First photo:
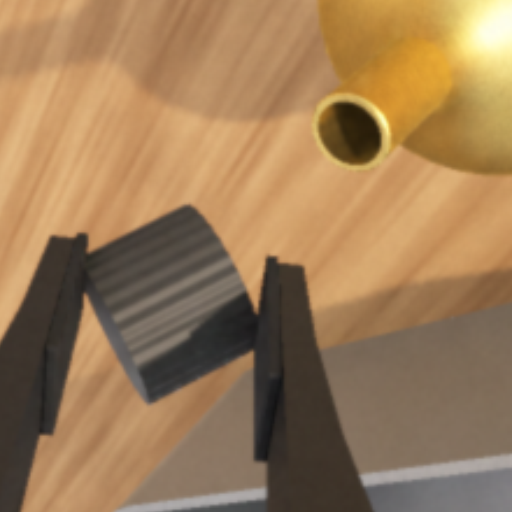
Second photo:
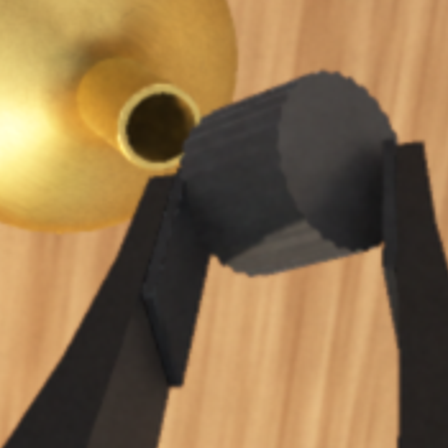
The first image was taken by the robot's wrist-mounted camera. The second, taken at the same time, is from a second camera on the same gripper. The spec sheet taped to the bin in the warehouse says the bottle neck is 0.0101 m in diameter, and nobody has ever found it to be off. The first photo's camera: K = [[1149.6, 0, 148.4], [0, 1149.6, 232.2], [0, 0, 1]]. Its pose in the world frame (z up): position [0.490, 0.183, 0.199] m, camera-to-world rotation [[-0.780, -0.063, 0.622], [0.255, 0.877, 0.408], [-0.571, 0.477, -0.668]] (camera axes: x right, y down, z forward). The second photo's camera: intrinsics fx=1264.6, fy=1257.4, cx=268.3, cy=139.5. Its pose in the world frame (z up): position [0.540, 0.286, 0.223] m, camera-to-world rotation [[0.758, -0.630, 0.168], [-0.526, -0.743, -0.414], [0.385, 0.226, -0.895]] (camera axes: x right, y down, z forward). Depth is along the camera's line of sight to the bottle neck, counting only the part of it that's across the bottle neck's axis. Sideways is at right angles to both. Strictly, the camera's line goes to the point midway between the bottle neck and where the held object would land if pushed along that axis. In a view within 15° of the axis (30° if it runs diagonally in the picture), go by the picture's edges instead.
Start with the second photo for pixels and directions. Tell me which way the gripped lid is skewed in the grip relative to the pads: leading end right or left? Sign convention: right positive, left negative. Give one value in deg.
-55
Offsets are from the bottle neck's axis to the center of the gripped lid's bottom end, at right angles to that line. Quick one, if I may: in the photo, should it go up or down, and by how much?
Down, 1 mm
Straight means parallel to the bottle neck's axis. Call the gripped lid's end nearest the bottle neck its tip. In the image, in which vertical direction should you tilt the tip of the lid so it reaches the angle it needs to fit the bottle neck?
Up
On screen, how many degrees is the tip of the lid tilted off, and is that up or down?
24°, down
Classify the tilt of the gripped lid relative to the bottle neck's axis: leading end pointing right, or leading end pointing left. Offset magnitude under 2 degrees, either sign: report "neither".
Left
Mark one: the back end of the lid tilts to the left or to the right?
right
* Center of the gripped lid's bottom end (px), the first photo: [222, 275]
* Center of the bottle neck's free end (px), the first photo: [349, 133]
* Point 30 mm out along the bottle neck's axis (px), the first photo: [212, 259]
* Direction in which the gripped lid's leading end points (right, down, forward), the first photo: [0.88, -0.44, 0.16]
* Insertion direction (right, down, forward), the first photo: [0.57, -0.48, 0.67]
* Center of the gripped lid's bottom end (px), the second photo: [245, 191]
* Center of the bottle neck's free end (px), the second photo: [160, 127]
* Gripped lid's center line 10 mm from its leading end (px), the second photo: [324, 166]
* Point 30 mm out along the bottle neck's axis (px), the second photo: [261, 198]
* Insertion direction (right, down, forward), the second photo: [-0.39, -0.23, 0.89]
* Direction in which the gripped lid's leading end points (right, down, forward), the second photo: [-0.69, 0.24, 0.68]
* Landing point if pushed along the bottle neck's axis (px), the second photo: [147, 121]
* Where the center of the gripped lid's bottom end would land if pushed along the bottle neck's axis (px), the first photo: [358, 146]
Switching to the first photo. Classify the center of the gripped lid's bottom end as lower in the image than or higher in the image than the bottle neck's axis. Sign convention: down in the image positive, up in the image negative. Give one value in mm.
2
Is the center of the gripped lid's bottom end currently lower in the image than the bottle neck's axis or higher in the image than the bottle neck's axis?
Lower
